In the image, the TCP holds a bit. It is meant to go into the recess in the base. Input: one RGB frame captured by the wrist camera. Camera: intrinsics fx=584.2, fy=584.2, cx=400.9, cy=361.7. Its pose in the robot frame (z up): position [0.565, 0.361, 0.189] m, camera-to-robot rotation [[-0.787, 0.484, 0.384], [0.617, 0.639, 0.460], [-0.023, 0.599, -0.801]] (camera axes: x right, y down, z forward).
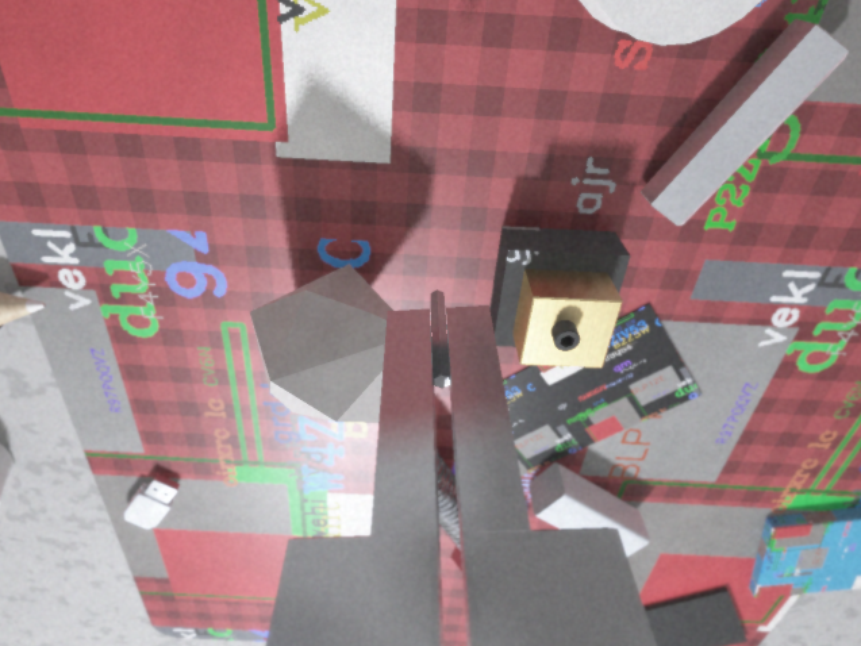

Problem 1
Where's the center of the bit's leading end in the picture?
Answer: [437, 295]
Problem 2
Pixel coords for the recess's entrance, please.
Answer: [567, 341]
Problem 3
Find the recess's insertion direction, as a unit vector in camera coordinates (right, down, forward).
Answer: [0.02, -0.60, 0.80]
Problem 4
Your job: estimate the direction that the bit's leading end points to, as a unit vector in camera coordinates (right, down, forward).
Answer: [0.02, -0.60, 0.80]
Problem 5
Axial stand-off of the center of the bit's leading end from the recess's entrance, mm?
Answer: 15.7 mm
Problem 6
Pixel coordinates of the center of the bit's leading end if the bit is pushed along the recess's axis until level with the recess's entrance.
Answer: [435, 267]
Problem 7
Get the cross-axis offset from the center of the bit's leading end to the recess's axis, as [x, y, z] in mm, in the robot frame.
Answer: [-16.8, 44.3, 0.0]
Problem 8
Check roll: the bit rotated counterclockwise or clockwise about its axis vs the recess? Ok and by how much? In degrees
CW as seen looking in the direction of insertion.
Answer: Hard to tell from this view: probably between 5° clockwise and 24° counterclockwise. I'd look again from closer, or from another side.
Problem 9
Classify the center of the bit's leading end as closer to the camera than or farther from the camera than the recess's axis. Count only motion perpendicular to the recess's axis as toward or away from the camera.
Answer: closer
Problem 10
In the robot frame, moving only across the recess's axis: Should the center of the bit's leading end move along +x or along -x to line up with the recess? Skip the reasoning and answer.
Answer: -x
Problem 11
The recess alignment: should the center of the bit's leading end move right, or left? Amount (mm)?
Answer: right, 31.8 mm
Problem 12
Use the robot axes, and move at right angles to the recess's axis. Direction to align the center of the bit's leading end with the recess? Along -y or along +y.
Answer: +y
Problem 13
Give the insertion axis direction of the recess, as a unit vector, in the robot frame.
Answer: [0.00, 0.00, -1.00]
